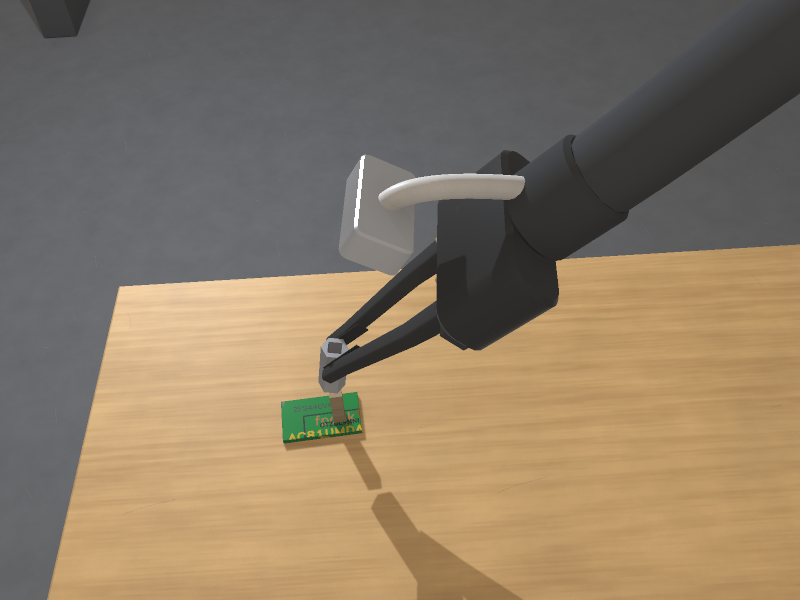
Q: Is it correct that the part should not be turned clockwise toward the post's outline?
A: Yes
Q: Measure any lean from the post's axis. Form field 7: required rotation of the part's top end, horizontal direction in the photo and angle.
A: Left, 9°
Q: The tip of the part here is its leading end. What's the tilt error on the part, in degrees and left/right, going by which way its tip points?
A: 9° left
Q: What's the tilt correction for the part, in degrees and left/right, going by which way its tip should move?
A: 9° right
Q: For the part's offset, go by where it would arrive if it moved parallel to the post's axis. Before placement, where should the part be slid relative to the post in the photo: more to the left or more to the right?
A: It should be slid more to the right.
